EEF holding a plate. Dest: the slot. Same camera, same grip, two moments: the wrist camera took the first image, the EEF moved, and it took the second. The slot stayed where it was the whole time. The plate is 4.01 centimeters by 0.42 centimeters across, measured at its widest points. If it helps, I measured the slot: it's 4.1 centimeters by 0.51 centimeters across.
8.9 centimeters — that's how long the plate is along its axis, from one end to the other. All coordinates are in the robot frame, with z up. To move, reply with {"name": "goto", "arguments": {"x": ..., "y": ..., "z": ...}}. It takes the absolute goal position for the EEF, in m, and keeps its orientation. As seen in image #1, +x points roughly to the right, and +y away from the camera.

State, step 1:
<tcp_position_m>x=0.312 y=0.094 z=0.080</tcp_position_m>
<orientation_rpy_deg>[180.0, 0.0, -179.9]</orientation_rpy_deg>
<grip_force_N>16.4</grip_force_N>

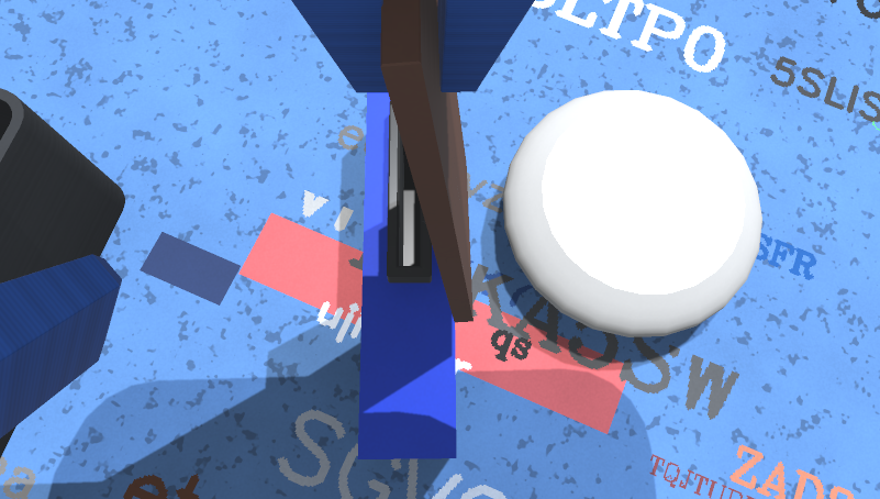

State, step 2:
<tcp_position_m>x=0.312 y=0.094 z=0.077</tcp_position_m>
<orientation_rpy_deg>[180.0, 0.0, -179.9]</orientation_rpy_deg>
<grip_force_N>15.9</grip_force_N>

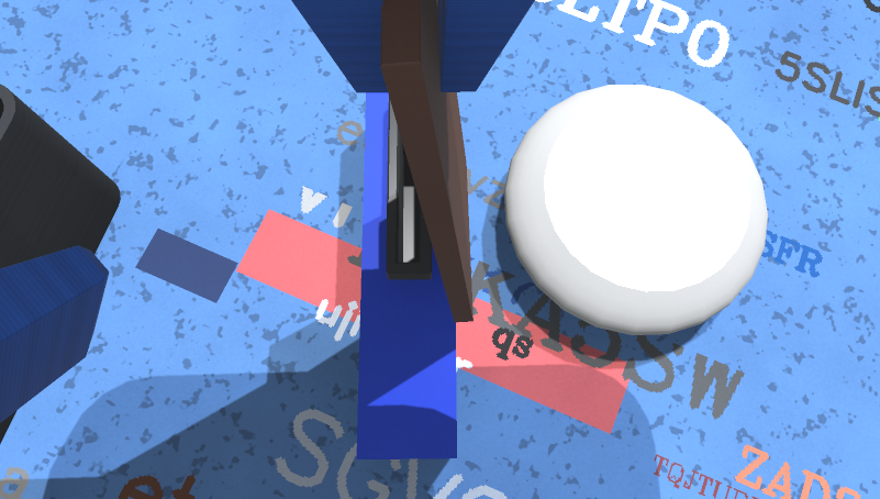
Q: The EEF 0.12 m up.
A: {"name": "goto", "arguments": {"x": 0.312, "y": 0.094, "z": 0.197}}

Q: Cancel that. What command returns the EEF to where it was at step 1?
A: {"name": "goto", "arguments": {"x": 0.312, "y": 0.094, "z": 0.080}}

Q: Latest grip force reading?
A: 15.9 N
